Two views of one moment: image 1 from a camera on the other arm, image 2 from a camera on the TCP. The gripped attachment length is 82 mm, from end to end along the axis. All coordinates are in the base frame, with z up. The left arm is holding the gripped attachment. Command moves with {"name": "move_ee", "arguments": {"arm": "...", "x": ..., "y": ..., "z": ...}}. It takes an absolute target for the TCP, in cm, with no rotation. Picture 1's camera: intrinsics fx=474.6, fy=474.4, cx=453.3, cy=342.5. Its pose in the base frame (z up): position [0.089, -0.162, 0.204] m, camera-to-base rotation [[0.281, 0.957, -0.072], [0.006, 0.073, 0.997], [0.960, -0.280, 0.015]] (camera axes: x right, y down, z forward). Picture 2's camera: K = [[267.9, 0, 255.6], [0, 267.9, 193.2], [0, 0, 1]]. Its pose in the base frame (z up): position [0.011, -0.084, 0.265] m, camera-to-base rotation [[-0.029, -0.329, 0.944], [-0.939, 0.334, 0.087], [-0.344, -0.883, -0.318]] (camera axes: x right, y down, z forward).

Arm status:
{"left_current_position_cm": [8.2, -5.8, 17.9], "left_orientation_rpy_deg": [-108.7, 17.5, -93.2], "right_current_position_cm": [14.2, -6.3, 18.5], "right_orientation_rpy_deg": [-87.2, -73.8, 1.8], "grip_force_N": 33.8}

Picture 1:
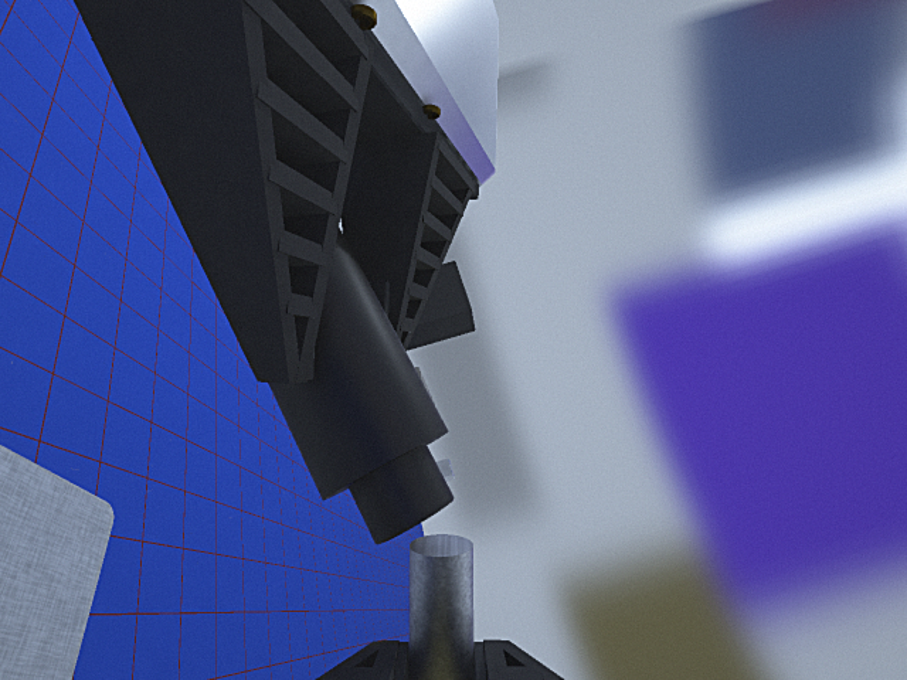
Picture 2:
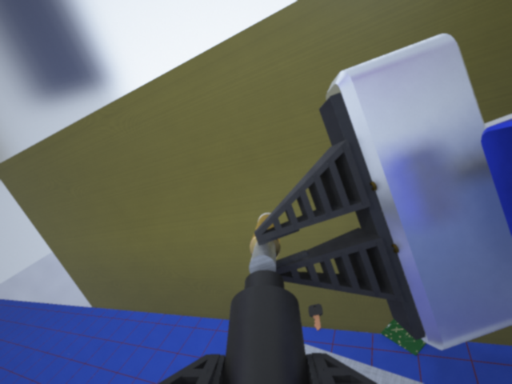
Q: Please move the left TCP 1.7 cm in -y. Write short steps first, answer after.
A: Now at [8.2, -5.8, 17.9]
Move by [0.0, -1.7, 0.0]
x: 8.2 + 0.0 = 8.2
y: -5.8 - 1.7 = -7.5
z: 17.9 + 0.0 = 17.9
=> {"name": "move_ee", "arguments": {"arm": "left", "x": 8.2, "y": -7.5, "z": 17.9}}
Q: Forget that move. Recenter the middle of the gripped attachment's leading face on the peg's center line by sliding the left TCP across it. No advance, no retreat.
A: {"name": "move_ee", "arguments": {"arm": "left", "x": 8.3, "y": -5.9, "z": 18.4}}
